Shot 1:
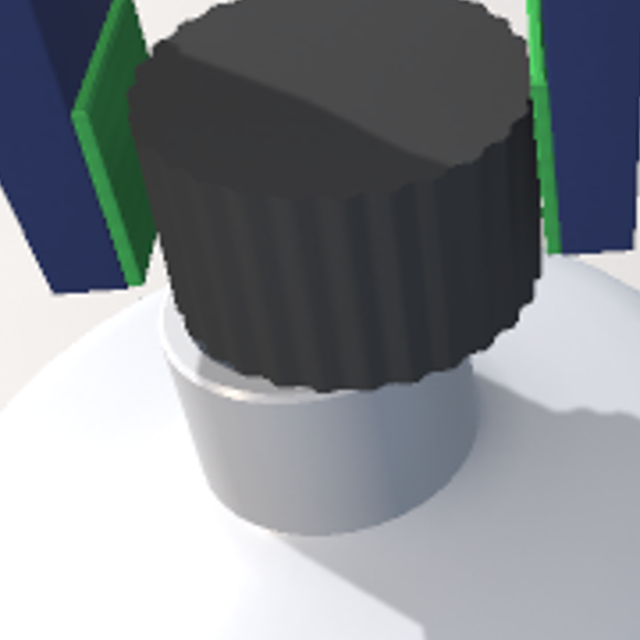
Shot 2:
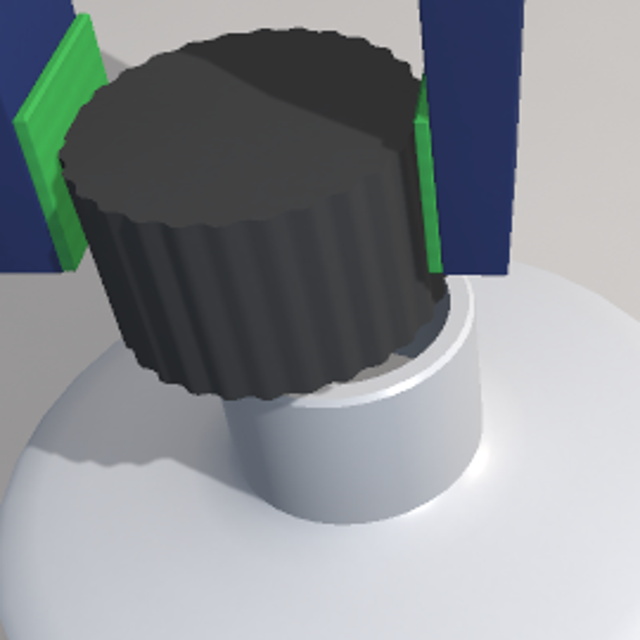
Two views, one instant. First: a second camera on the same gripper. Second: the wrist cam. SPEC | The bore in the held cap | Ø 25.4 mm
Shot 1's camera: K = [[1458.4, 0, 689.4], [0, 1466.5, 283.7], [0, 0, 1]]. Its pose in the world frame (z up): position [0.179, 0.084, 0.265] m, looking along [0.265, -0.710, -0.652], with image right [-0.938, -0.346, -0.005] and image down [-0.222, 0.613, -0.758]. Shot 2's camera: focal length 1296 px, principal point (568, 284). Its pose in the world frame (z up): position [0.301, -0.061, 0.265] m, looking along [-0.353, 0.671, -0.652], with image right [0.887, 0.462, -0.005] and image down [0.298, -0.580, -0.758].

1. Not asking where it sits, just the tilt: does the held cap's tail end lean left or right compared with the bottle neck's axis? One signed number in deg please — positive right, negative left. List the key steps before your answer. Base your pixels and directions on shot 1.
Lower end at (362, 264)
10 mm back along its center line: (348, 165)
If it were straight, that would be at (342, 165)
The difference has a component of 5.6 px right
At about 13.1 px/mm, that's 5.6 / 13.1 = 0.4 mm
Its tail end leans asin(0.4 / 10) = 2° that way, so its lower end points left
Answer: +2
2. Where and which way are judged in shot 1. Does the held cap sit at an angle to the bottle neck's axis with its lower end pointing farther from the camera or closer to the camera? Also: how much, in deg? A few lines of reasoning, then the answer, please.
If it were straight, the held cap would be seen about 51° from end-on
It's seen about 50° from end-on
Its tail end leans 51 - 50 = 1° closer to the camera, so its lower end points farther from the camera
Answer: farther, 1 degree
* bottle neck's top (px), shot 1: (310, 293)
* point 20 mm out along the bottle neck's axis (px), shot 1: (263, 90)
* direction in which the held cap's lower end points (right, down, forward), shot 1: [-0.04, 0.75, 0.66]
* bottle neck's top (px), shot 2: (340, 307)
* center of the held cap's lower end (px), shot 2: (286, 284)
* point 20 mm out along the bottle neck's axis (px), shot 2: (311, 126)
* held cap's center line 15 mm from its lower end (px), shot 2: (252, 148)
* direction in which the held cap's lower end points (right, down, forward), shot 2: [0.05, 0.76, 0.64]
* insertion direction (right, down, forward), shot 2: [0.00, 0.76, 0.65]
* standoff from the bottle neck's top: 2.7 mm
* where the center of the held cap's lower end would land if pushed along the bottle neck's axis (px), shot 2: (290, 306)
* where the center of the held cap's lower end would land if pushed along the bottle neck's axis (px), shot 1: (367, 289)
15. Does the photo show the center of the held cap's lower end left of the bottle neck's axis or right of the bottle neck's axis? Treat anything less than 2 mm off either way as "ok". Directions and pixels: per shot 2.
left
